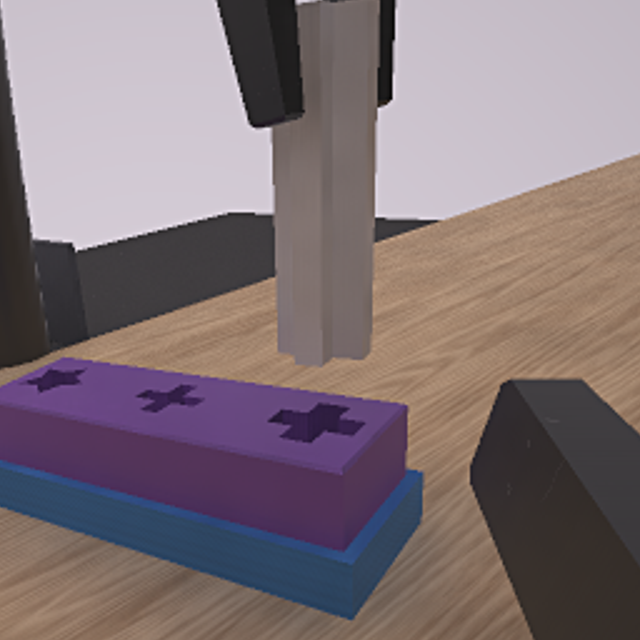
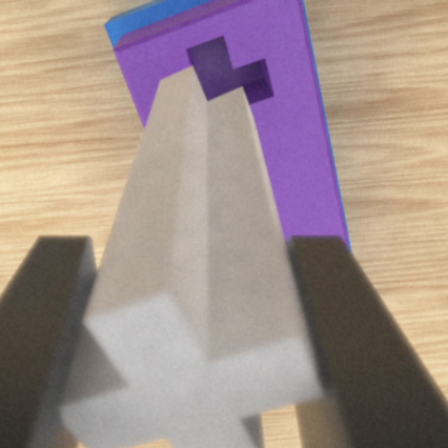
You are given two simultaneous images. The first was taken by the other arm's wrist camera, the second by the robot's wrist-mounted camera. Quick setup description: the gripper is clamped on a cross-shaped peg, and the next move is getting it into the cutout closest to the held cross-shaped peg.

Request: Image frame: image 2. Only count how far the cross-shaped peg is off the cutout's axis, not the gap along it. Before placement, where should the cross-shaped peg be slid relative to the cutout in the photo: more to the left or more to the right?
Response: It should be slid more to the right.

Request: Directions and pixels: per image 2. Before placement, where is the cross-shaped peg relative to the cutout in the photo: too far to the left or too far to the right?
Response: It's too far to the left.

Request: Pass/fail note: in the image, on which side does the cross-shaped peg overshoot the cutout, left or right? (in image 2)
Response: Left

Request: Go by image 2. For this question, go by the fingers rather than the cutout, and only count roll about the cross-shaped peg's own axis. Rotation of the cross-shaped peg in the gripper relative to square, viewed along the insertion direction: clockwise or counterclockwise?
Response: Counterclockwise

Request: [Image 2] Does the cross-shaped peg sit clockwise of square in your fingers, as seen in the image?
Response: No

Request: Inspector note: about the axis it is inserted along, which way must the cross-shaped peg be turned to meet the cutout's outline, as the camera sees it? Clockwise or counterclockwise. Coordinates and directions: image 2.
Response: clockwise

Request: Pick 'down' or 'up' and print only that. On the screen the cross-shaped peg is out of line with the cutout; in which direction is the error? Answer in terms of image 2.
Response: down

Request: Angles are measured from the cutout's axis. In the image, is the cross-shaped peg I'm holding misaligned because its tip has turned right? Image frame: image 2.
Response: Yes

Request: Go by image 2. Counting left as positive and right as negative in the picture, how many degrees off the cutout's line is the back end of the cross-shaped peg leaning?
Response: 2°
